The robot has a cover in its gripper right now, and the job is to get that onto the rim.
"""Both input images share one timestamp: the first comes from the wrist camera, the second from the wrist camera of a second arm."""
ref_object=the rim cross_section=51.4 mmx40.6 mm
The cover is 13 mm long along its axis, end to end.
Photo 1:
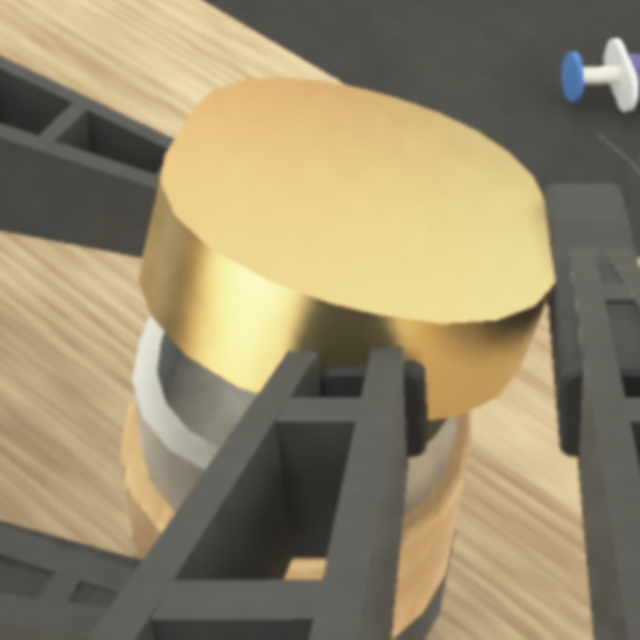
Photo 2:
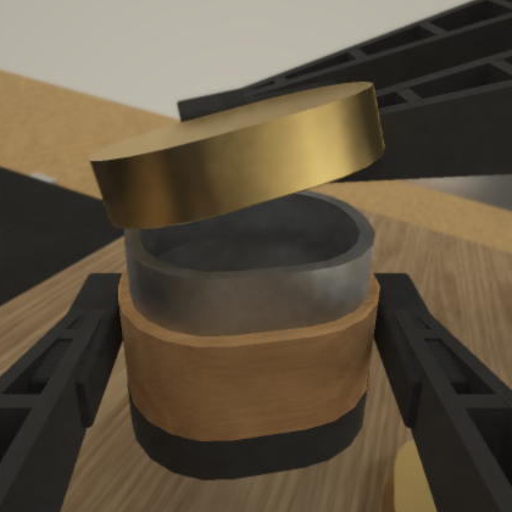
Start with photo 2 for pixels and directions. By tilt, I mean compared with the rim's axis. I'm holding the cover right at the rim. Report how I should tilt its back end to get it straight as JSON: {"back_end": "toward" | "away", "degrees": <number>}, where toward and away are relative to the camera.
{"back_end": "toward", "degrees": 9}

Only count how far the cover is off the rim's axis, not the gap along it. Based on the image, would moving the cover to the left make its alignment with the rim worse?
Yes

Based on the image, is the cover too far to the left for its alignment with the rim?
Yes

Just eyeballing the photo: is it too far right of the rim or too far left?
It's too far left.

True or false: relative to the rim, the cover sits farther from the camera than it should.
True

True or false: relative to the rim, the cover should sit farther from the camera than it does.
False

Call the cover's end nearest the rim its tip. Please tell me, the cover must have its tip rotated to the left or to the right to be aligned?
To the left.
